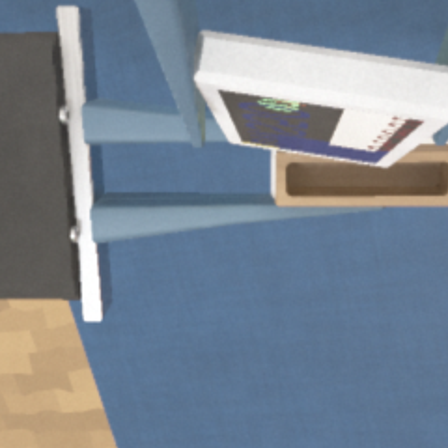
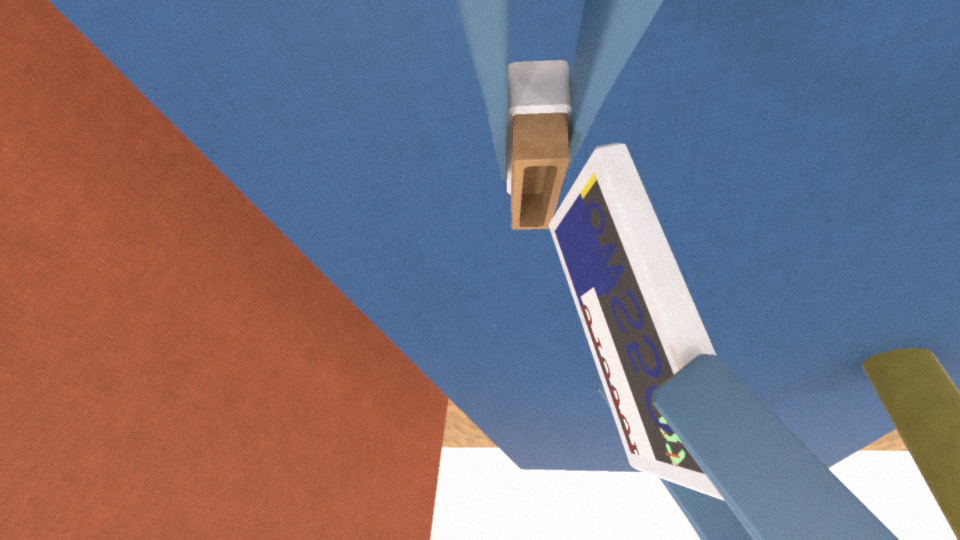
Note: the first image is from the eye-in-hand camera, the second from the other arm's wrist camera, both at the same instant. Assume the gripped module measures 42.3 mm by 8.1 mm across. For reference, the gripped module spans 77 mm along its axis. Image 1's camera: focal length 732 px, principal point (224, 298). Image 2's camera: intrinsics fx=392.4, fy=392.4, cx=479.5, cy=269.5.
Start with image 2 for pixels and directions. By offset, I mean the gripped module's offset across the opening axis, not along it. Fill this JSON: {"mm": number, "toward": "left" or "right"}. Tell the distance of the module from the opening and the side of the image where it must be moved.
{"mm": 13.0, "toward": "left"}

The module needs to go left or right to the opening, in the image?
Left

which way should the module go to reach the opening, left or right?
left

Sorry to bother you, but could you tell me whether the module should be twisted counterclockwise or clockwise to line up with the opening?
Counterclockwise

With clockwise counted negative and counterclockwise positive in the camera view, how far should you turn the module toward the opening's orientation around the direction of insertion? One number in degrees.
+9°

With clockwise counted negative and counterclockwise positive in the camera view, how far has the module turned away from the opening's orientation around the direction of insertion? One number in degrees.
-9°

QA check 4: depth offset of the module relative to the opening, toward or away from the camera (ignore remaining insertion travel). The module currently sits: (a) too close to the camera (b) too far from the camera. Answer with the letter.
a

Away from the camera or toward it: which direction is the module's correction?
Away from the camera.

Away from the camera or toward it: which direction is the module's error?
Toward the camera.

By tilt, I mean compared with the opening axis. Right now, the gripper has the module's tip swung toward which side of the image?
Left

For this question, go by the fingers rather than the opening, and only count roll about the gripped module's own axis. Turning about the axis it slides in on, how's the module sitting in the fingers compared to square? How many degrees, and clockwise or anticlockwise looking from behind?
10 degrees clockwise
